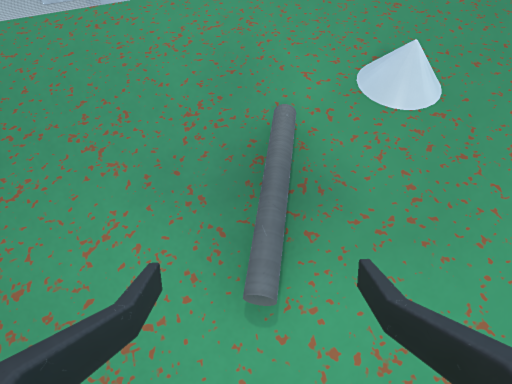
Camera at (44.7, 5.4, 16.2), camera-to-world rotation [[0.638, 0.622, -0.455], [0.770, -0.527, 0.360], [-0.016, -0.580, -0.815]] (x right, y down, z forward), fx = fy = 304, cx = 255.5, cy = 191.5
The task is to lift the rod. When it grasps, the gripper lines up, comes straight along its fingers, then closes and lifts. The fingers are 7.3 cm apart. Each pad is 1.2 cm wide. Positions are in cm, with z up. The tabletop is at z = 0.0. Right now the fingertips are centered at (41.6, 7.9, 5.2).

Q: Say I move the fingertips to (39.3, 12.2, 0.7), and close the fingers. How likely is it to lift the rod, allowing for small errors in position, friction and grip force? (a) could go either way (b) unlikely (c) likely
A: c

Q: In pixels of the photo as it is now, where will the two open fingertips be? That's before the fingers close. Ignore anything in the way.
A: (229, 227) and (356, 225)
